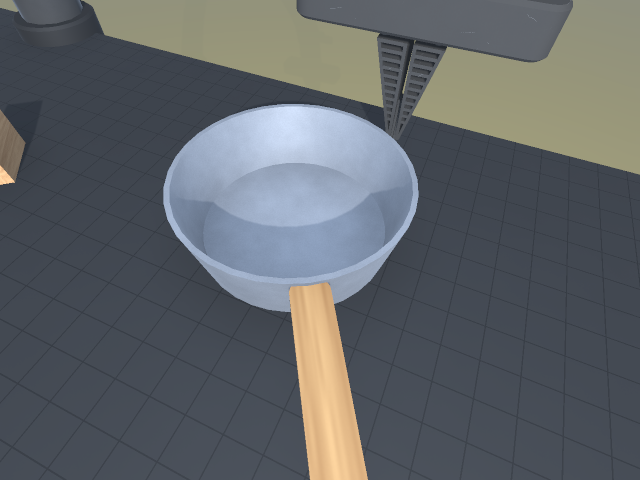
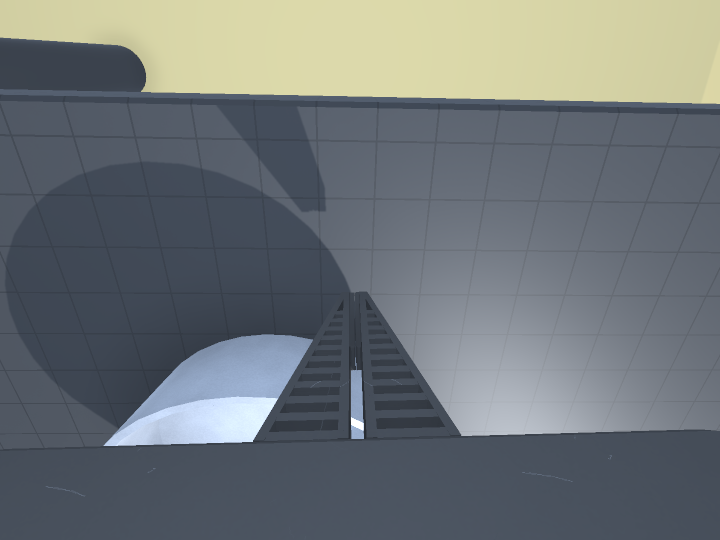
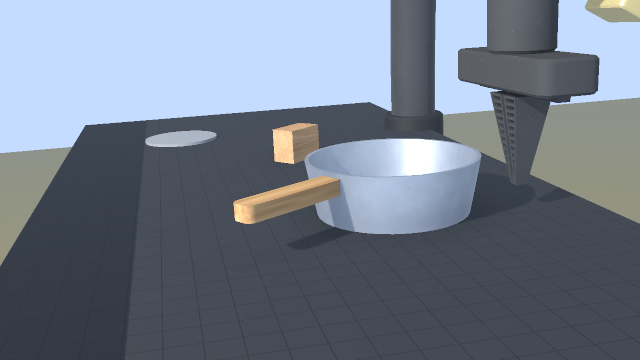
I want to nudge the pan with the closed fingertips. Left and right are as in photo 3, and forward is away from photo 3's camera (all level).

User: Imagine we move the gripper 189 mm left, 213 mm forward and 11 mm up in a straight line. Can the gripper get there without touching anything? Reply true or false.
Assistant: false
